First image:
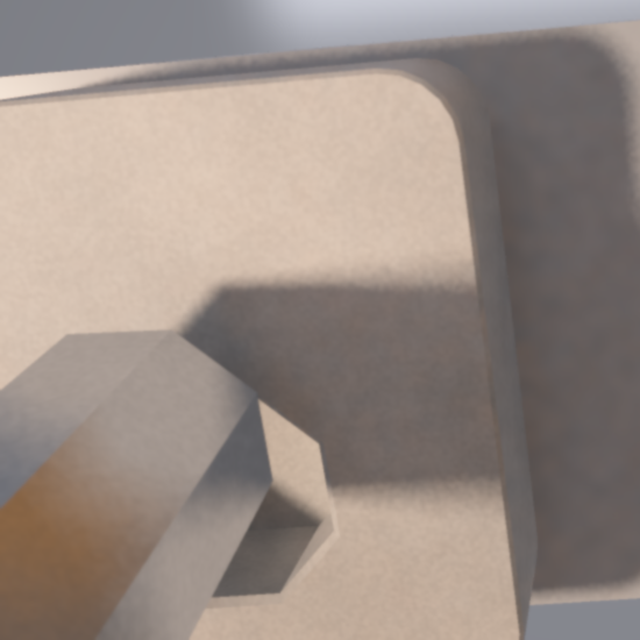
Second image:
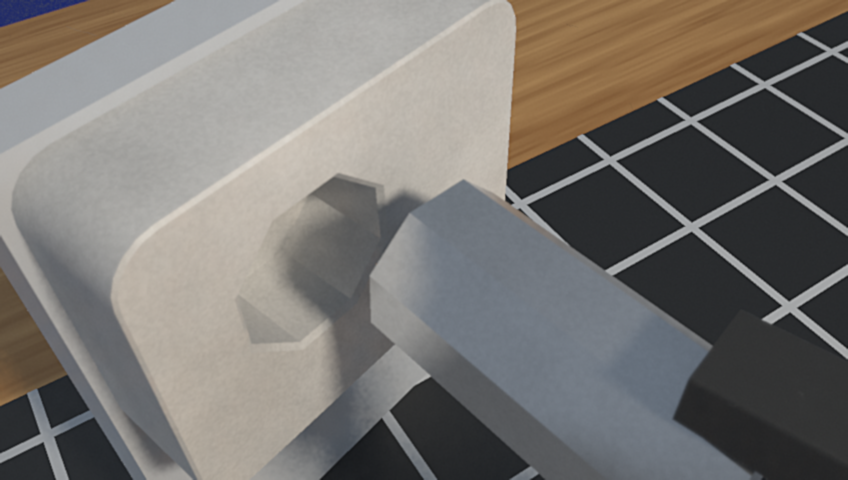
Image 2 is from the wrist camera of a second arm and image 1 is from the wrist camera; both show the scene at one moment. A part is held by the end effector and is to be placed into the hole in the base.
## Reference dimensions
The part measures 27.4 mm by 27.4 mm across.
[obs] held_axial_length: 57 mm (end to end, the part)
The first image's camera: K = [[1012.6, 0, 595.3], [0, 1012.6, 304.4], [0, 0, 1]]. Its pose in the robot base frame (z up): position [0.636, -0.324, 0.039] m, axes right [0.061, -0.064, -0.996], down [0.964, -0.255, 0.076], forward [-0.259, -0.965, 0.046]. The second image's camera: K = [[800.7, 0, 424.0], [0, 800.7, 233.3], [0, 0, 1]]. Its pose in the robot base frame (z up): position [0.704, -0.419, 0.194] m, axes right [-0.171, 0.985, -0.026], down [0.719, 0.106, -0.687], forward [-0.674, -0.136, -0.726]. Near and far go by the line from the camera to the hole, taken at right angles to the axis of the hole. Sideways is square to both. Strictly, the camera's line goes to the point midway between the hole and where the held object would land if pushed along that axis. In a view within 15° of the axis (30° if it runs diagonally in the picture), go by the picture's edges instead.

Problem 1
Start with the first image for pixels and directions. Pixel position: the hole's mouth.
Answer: [210, 499]

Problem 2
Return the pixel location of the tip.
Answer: [144, 442]

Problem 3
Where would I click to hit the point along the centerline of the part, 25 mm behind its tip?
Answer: [34, 579]

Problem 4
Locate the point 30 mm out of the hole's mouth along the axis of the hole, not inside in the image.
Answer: [95, 637]

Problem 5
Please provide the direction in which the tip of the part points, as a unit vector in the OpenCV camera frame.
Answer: [-0.01, -0.37, 0.93]

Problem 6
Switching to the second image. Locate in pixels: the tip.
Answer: [433, 256]

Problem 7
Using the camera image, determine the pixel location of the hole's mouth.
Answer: [319, 266]

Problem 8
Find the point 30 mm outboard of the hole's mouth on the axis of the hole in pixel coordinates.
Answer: [462, 366]

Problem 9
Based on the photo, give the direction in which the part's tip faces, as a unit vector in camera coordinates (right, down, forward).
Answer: [-0.69, -0.54, 0.49]

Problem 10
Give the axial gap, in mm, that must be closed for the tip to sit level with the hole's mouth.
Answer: 13 mm

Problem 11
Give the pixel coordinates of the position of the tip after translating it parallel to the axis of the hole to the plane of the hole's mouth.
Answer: [377, 221]

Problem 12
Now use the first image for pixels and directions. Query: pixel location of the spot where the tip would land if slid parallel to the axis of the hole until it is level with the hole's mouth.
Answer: [190, 400]

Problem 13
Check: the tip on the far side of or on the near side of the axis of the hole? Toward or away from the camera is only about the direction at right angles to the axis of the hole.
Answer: Near side

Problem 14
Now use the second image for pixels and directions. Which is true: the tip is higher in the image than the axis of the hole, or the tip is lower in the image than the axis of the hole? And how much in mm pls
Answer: Higher, 12 mm

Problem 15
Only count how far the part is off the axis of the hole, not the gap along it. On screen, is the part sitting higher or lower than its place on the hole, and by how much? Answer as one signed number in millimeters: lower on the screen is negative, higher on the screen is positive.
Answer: +12 mm
